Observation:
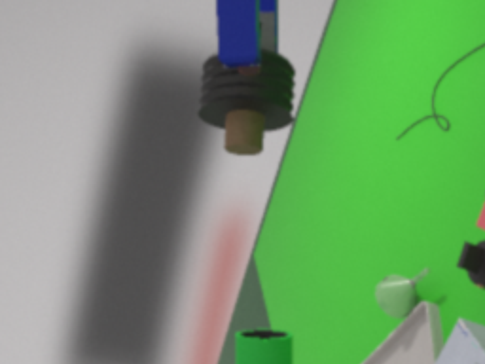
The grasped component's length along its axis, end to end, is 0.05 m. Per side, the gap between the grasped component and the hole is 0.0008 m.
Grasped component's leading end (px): (243,150)
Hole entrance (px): (264,334)
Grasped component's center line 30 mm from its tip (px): (248,77)
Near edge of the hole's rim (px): (264,338)
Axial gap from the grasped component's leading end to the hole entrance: 64.7 mm
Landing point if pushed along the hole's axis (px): (244,324)
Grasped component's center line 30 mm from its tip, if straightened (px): (242,73)
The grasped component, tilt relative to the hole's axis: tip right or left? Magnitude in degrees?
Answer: Left, 4°
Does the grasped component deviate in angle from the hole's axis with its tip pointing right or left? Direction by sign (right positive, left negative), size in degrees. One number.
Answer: -4
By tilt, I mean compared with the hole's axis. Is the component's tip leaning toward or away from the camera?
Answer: It's leaning toward the camera.
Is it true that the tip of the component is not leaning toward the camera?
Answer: No
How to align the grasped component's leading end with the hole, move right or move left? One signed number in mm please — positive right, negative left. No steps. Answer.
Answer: 7.0
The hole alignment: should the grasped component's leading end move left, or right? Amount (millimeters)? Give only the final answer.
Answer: Right, 7.0 mm
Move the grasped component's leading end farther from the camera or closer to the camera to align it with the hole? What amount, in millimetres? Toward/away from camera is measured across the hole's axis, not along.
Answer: Can't tell exactly from this view: probably between 24.0 mm closer and 9.0 mm closer. I'd look again from closer, or from another side.
